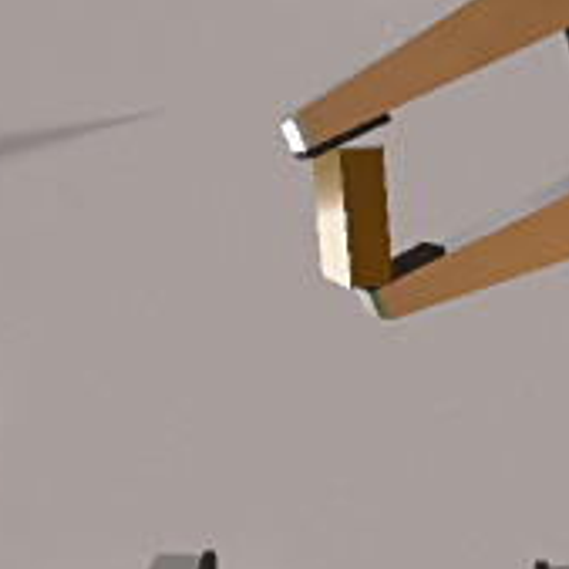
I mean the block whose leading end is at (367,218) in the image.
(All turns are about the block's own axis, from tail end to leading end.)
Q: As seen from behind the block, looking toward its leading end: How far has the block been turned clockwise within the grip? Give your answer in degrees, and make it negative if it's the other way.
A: -20

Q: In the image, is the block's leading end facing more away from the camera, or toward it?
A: toward

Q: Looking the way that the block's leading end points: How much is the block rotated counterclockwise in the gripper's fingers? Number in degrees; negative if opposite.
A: +20
